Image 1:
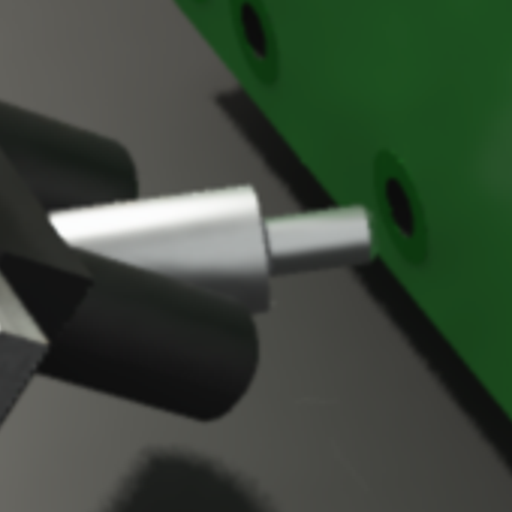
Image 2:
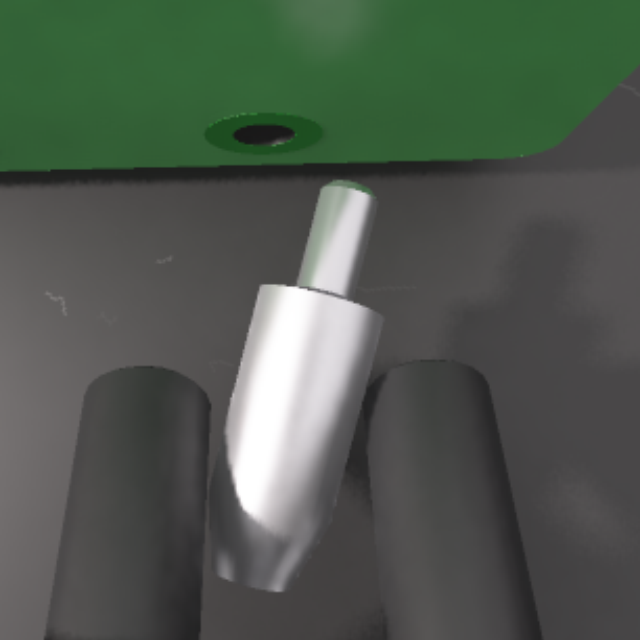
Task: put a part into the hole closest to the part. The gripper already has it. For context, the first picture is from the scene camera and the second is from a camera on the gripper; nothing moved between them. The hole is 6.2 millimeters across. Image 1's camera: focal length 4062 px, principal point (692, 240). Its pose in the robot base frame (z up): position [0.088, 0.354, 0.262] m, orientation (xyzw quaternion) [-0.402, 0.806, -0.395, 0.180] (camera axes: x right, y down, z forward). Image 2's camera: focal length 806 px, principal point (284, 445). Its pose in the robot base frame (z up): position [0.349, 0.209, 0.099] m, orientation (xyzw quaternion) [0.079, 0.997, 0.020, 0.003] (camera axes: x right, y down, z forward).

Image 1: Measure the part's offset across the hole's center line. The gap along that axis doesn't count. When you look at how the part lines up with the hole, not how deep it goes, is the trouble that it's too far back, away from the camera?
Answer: No
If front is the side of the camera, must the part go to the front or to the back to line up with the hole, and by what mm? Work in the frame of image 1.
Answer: To the back, 9 mm.
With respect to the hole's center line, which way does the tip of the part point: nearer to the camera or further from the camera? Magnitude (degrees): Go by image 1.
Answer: Nearer, 12 degrees
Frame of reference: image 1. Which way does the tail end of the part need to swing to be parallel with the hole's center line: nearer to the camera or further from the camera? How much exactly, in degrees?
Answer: Nearer, 12 degrees
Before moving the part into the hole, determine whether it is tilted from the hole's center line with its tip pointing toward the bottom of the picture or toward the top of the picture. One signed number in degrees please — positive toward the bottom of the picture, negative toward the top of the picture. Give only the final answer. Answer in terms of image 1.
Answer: 10
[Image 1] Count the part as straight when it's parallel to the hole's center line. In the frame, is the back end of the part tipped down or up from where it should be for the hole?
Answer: up
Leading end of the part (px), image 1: (374, 233)
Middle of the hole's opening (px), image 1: (400, 207)
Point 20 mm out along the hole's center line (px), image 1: (212, 268)
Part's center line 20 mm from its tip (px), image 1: (162, 262)
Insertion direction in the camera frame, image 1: [0.87, -0.29, 0.41]
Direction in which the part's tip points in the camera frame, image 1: [0.97, -0.14, 0.20]
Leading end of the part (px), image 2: (351, 188)
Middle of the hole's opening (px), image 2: (264, 134)
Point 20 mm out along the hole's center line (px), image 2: (268, 337)
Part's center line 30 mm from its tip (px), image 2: (271, 498)
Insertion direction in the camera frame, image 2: [-0.02, -1.00, -0.04]
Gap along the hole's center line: 7 mm
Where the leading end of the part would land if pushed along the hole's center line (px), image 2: (350, 113)
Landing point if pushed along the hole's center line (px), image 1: (438, 212)
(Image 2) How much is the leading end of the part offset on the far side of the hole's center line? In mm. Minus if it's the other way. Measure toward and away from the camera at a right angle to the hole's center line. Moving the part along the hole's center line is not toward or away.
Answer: -5
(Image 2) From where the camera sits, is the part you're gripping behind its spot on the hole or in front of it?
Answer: In front
